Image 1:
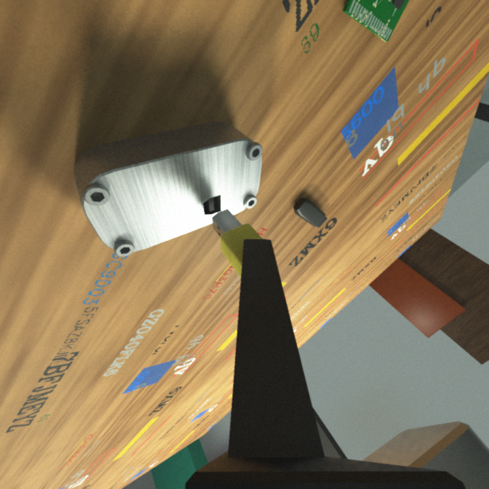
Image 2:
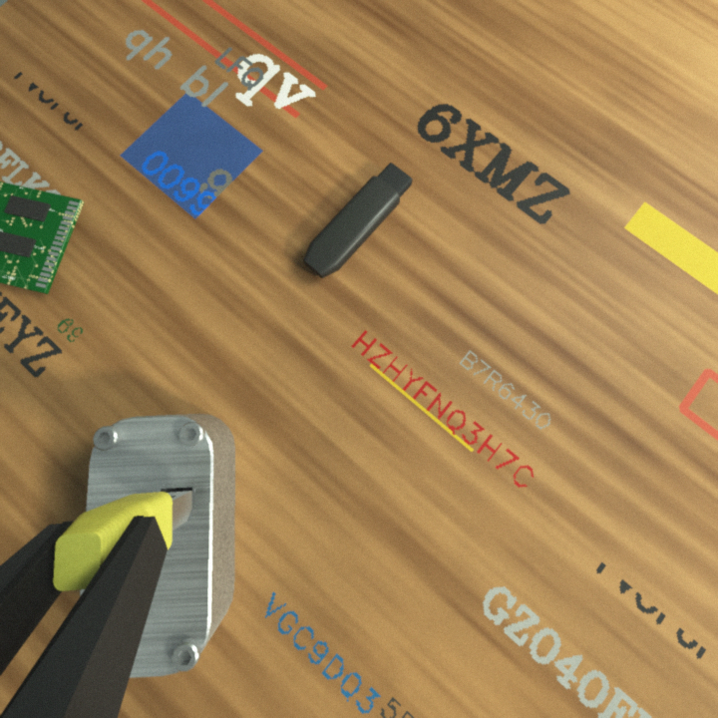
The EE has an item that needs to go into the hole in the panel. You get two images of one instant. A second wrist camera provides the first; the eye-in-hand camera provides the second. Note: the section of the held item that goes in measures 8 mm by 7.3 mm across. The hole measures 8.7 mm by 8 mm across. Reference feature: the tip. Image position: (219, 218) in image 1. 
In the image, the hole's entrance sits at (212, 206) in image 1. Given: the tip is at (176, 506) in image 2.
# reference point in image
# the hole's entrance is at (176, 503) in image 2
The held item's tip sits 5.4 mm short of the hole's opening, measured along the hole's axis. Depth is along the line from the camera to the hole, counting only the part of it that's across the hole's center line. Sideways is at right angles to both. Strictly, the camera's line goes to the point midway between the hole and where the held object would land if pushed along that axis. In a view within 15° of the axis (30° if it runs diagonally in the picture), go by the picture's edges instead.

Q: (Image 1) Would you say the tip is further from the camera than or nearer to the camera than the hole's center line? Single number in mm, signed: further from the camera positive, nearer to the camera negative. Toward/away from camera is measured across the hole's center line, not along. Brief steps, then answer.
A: Image 1: tip at (219, 218), hole at (212, 206)
Image 2: tip at (176, 506), hole at (176, 503)
Let g be the gap along the axis, d the offset away from image 1's camera, and s the offset to the right in image 1
s ≈ -0.9 mm
In image 1 it looks 5.9 mm out along the axis: 0.71 g + 0.7 d = 5.9
In image 2 it looks 0.2 mm out along the axis: 0.5 g - 0.87 d + 0.03 s = 0.2
Solving: g = 5.5 mm, d = 2.9 mm
=> 2.9
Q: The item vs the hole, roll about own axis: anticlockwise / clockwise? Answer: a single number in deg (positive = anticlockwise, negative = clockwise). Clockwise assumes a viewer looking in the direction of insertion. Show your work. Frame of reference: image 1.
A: Across its tip, its midline runs from (211, 222) to (227, 215)
Matched to the hole, that would run from (211, 221) to (227, 215)
So it's rolled about 2° anticlockwise
=> 2
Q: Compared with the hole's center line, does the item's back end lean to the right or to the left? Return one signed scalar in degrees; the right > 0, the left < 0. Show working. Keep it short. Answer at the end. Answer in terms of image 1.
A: Tip at (219, 218)
10 mm back along its center line: (232, 234)
If it were straight, that would be at (232, 234)
The difference has a component of 0.0 px to the left
At about 2.61 px/mm, that's 0.0 / 2.61 = 0.0 mm
Its back end leans asin(0.0 / 10) = 0° that way
=> 0
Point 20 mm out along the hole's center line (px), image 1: (237, 237)
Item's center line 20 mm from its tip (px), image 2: (124, 535)
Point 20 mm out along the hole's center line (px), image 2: (127, 529)
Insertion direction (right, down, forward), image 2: [0.01, 0.16, 0.99]
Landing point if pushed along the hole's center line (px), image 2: (187, 500)
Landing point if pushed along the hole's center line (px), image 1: (213, 211)
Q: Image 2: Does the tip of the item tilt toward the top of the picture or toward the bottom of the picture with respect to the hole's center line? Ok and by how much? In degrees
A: 0°
